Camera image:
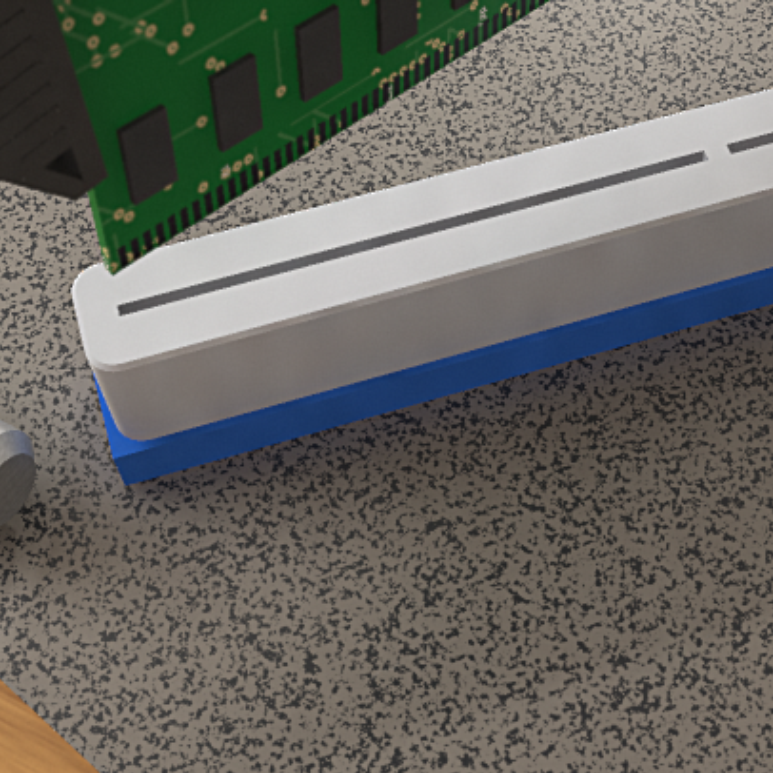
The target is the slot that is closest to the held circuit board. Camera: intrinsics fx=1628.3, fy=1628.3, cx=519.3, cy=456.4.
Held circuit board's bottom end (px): [382, 101]
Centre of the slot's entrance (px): [420, 230]
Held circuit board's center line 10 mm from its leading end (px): [381, 44]
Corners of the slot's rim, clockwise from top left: [129, 302], [692, 153], [697, 163], [132, 312]
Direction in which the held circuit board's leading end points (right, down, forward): [-0.04, 0.61, 0.79]
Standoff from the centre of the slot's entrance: 30.3 mm
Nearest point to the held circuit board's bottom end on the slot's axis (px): [406, 96]
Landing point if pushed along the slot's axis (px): [399, 236]
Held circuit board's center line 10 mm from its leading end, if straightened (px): [376, 50]
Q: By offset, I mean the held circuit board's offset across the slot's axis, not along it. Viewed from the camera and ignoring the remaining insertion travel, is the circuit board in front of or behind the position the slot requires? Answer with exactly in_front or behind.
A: in_front
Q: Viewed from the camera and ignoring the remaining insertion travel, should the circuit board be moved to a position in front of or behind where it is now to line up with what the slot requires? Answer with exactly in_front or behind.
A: behind
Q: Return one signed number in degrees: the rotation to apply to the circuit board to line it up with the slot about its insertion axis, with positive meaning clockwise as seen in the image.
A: 28
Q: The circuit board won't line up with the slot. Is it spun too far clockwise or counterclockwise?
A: It's spun 28° too far counterclockwise.
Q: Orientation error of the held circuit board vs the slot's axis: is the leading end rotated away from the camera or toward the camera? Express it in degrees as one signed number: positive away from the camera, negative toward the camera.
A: -6
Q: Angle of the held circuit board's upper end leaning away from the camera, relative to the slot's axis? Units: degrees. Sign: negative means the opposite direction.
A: 6
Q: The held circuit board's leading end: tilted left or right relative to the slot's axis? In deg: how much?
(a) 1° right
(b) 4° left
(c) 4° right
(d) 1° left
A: b
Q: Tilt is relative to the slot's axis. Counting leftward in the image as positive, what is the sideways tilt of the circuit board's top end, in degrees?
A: -4°
